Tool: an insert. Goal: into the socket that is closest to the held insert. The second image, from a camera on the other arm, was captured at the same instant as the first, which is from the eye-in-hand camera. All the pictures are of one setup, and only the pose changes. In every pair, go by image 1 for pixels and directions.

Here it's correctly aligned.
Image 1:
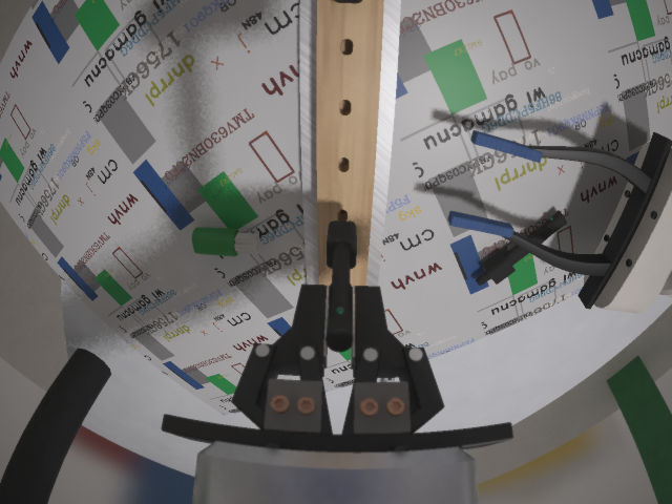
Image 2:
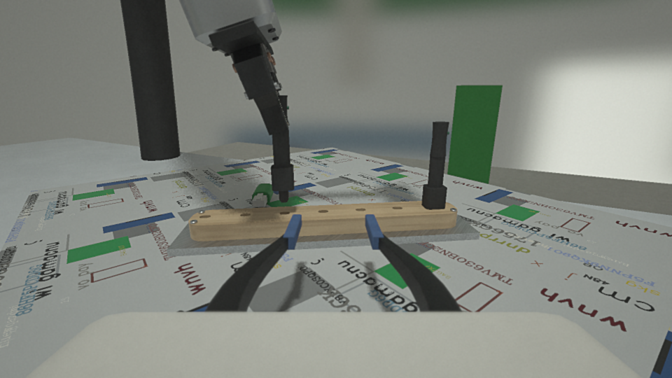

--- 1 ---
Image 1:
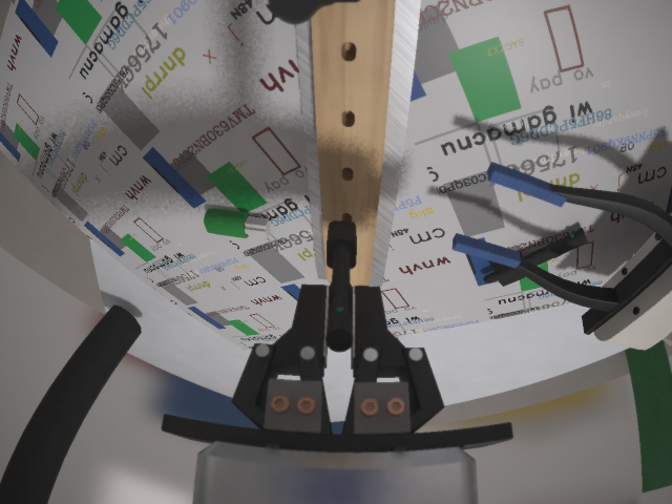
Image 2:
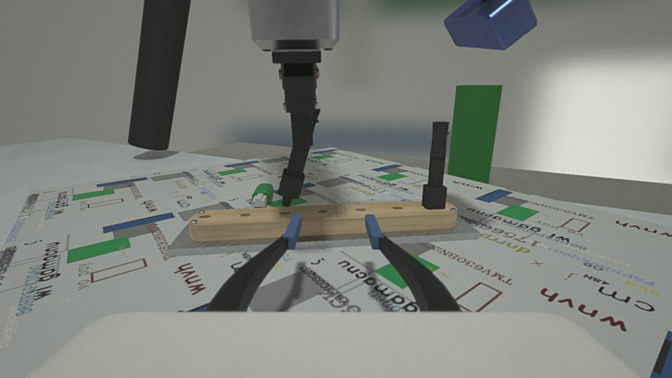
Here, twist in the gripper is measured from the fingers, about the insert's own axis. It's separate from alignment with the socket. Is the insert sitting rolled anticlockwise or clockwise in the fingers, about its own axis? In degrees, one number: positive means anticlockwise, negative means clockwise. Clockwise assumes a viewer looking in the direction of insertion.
0

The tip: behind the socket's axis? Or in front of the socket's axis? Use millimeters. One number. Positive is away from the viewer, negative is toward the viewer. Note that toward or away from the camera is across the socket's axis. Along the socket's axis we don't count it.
-0.5

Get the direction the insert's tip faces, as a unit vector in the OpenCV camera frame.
[0.01, -0.57, 0.82]

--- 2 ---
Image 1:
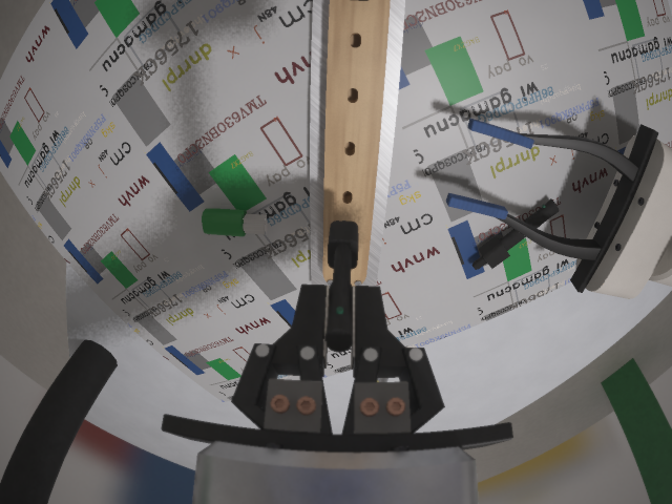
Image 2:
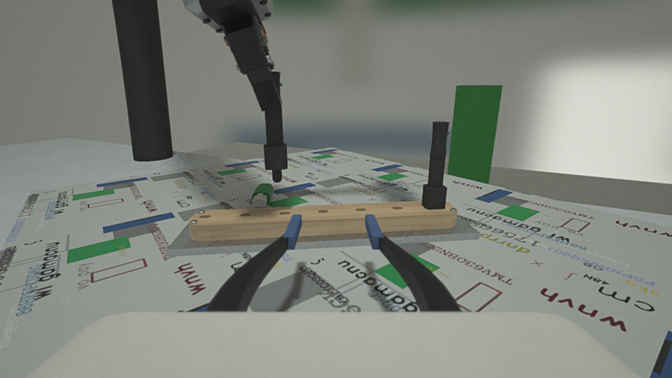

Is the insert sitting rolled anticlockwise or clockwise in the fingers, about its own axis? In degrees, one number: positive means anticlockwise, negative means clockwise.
0

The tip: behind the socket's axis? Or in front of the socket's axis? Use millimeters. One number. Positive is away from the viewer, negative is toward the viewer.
4.3

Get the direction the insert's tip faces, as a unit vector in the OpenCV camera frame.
[0.03, -0.57, 0.82]

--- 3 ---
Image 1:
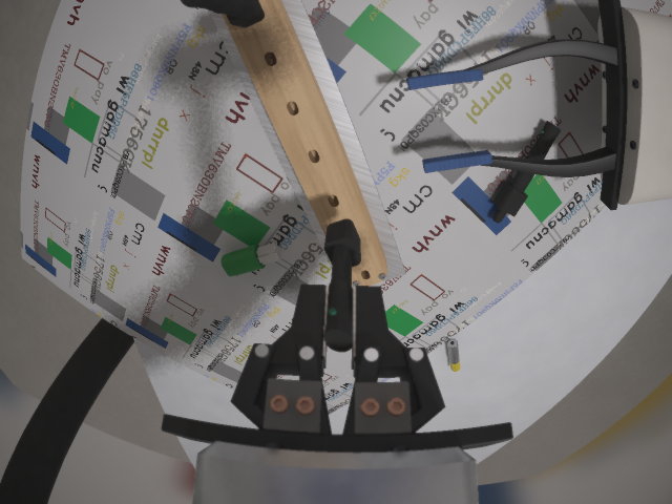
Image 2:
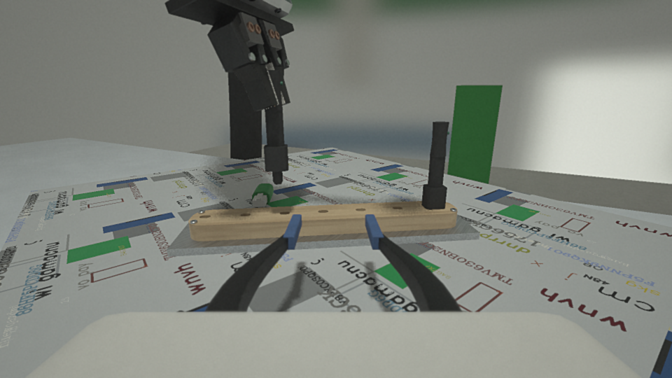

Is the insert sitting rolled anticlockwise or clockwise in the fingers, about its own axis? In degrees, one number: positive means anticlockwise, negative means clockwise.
23

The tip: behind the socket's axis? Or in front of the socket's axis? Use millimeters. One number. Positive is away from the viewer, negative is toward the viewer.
0.6

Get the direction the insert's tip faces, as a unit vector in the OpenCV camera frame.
[0.03, -0.57, 0.82]

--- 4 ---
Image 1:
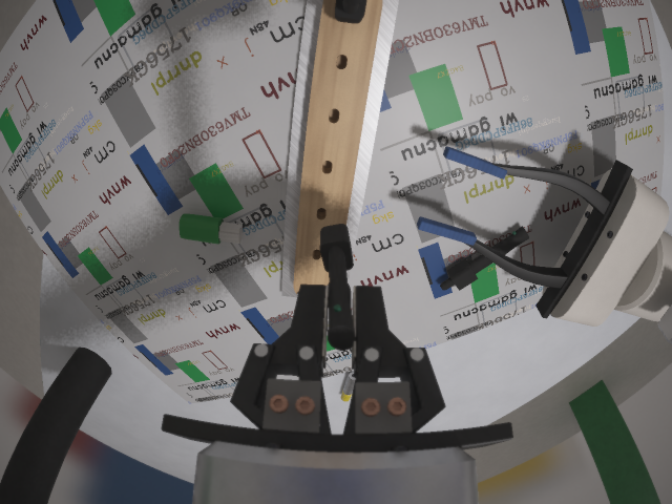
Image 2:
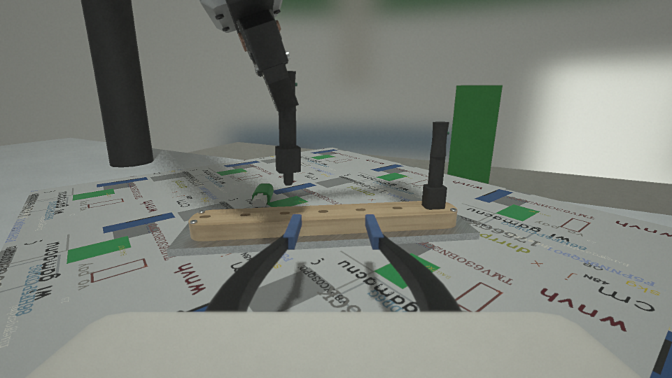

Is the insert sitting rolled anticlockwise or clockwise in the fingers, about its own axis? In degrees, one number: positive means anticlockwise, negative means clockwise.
11

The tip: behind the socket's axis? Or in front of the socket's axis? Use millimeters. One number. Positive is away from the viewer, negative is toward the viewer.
-3.8

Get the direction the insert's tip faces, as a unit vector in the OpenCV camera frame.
[-0.05, -0.52, 0.85]
